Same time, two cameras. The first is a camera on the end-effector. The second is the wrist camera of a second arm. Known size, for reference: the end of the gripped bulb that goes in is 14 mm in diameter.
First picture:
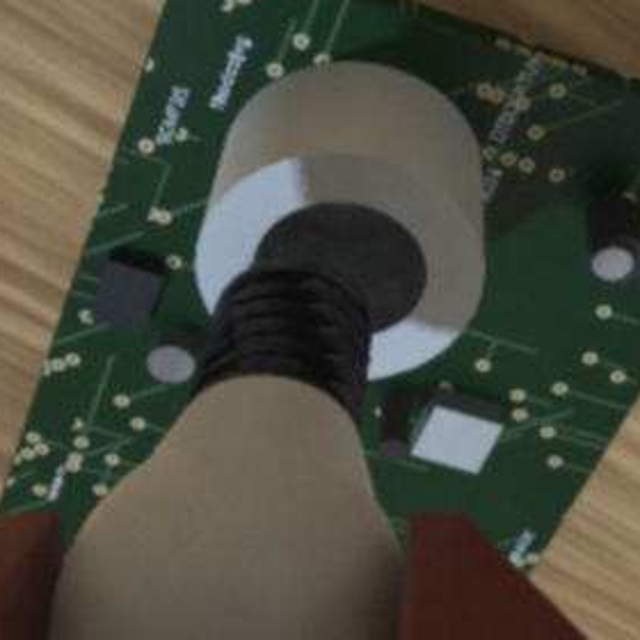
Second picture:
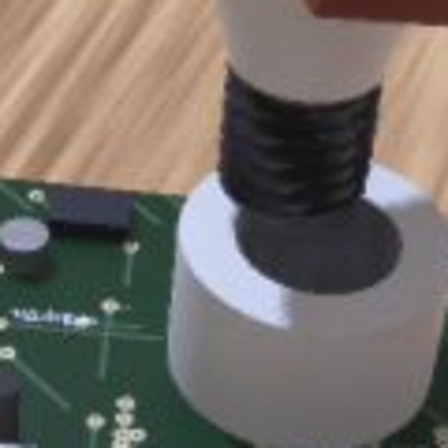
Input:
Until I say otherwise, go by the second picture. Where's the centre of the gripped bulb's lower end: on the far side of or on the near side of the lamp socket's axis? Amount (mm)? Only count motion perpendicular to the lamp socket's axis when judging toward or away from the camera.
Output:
2.5 mm to the far side

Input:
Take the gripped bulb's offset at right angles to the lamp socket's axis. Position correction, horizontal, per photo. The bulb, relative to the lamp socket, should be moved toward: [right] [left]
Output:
Right

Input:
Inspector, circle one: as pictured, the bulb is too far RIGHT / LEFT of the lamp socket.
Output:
Left

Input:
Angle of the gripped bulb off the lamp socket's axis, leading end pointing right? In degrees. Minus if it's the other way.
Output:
1.2
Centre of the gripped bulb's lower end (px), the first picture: [294, 317]
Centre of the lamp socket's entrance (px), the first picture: [340, 272]
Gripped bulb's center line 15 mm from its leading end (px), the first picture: [267, 453]
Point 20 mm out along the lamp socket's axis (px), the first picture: [318, 447]
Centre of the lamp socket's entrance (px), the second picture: [318, 237]
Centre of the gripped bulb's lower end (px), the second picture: [292, 182]
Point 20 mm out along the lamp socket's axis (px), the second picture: [347, 59]
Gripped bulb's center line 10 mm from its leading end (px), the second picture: [302, 92]
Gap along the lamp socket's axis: 3.9 mm
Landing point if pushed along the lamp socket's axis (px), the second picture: [287, 214]
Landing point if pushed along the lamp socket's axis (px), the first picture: [299, 287]

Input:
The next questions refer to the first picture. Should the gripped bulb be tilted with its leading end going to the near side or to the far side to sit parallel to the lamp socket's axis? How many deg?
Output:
0.8 degrees to the far side
